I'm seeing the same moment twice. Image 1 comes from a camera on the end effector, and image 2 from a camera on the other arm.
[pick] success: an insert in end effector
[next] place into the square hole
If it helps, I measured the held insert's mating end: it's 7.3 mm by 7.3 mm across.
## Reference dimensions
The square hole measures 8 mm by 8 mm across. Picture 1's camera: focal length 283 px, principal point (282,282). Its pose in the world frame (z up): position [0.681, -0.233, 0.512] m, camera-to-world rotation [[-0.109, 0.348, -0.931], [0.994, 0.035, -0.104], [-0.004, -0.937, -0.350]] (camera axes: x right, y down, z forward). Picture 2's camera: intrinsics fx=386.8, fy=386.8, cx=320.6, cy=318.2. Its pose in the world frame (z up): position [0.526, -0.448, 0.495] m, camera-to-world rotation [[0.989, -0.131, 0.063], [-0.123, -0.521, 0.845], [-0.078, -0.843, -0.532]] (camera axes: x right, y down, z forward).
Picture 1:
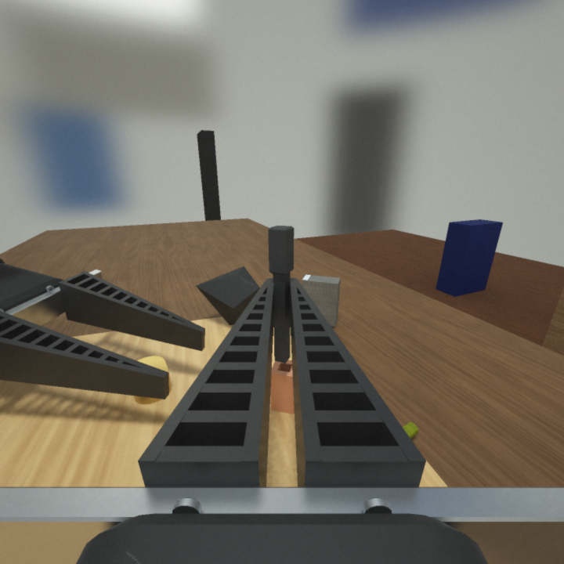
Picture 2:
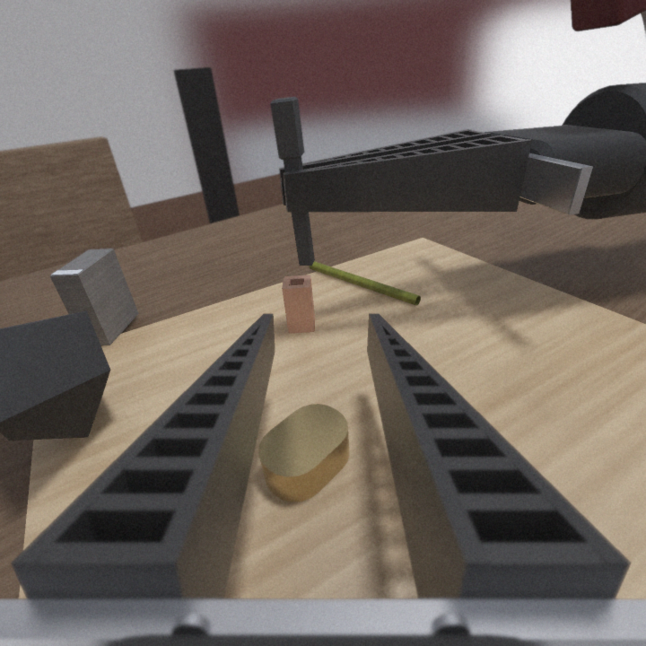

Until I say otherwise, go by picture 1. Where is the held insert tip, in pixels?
(282,358)
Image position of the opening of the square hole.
(284,367)
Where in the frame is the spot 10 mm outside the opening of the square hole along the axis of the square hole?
(284,354)
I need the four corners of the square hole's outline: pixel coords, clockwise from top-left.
(280,362), (292,364), (289,371), (277,370)
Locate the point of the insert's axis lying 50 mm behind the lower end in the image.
(281,281)
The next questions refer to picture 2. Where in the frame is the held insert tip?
(307,262)
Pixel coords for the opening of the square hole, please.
(296,281)
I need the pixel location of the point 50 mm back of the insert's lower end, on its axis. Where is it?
(293,169)
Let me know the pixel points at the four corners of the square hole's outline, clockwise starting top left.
(290,279), (303,278), (303,284), (289,285)
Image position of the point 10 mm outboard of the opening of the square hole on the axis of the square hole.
(294,265)
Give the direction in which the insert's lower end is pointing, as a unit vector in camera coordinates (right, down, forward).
[0.11, 0.83, 0.54]
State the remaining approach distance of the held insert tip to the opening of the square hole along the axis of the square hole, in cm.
1.14 cm
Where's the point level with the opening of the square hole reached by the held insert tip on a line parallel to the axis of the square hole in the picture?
(309,280)
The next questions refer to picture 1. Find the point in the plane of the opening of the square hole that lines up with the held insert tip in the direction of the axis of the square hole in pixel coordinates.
(282,374)
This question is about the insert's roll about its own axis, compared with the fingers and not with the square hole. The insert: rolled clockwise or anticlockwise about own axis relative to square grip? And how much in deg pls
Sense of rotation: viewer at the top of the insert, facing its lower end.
clockwise, 24°
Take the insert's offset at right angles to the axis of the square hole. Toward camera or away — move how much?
7.0 mm away from the camera.
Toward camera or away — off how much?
7.0 mm toward the camera.
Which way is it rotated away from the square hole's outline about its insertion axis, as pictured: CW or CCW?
CW
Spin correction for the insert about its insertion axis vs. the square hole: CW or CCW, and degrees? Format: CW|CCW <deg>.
CCW 11
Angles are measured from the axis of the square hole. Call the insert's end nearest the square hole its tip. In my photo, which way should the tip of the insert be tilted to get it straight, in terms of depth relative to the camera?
Away from the camera
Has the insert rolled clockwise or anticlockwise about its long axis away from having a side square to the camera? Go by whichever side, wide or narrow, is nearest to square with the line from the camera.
clockwise
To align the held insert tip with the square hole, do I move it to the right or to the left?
right
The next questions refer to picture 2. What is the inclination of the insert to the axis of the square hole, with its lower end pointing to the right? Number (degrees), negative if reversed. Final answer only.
2
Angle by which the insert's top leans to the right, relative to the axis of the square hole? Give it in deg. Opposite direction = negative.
-2
